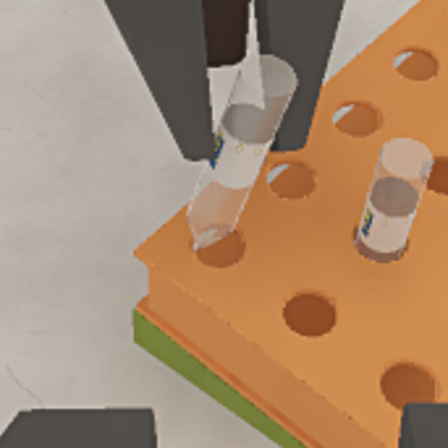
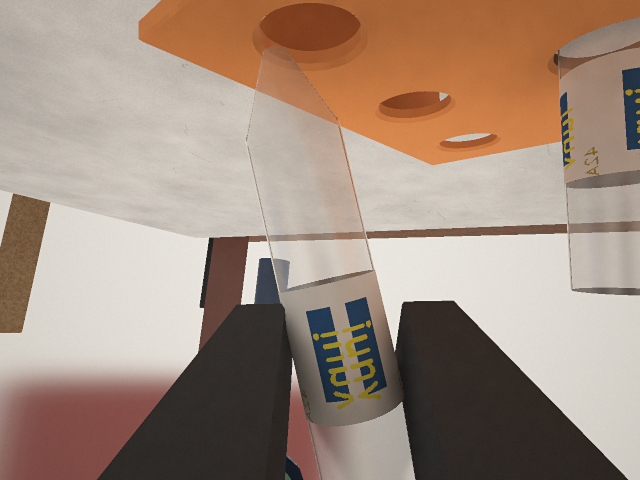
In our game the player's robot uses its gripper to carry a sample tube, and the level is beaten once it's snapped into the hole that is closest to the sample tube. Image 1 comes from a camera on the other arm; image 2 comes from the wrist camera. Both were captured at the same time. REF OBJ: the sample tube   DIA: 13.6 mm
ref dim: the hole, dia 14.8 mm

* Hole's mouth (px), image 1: (219, 244)
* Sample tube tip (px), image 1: (201, 243)
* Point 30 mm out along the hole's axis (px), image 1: (224, 179)
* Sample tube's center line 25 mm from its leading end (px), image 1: (223, 188)
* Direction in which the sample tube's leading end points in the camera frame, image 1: [-0.24, 0.58, 0.78]
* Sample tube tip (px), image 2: (274, 52)
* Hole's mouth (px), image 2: (310, 42)
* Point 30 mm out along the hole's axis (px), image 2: (314, 250)
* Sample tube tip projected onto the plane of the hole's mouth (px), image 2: (274, 43)
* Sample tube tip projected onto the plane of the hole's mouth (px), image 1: (201, 246)
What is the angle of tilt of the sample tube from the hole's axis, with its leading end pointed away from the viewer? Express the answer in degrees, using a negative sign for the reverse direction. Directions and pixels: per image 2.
+1
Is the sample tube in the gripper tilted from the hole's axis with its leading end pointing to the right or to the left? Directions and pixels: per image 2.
Left
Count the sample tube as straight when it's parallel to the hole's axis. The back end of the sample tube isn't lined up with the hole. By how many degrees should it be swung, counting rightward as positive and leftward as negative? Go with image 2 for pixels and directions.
-12°
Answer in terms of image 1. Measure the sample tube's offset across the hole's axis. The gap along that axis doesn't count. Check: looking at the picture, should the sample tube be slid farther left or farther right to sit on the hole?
Farther right
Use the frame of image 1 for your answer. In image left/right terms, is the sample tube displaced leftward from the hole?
Yes
